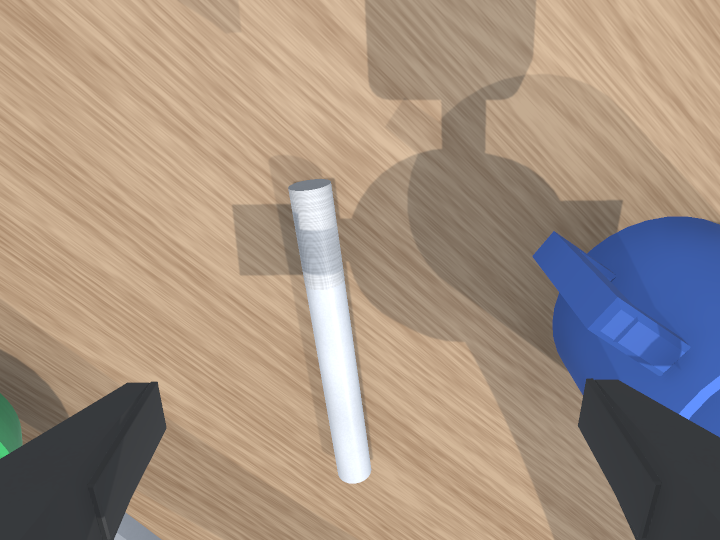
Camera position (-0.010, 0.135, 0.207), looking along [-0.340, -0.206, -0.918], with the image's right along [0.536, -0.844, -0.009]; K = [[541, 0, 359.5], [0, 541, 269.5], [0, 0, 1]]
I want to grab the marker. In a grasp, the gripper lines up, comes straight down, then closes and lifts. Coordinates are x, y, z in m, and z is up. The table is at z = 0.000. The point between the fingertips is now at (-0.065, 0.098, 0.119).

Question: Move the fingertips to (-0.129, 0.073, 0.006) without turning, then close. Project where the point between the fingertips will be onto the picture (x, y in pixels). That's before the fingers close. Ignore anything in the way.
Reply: (337, 367)

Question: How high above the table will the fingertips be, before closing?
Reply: 0.006 m

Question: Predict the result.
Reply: It's held firmly, and lifts cleanly.
